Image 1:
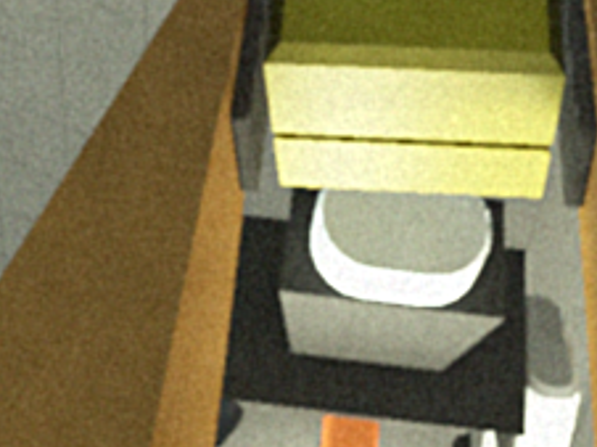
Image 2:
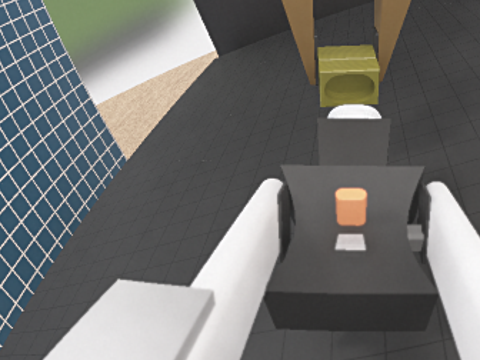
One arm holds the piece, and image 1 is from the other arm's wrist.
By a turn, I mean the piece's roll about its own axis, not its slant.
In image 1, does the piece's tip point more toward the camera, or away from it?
Toward
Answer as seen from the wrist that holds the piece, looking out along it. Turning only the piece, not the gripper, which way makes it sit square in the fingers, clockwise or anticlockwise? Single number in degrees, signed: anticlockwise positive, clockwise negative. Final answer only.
-1
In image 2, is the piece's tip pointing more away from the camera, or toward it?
Away
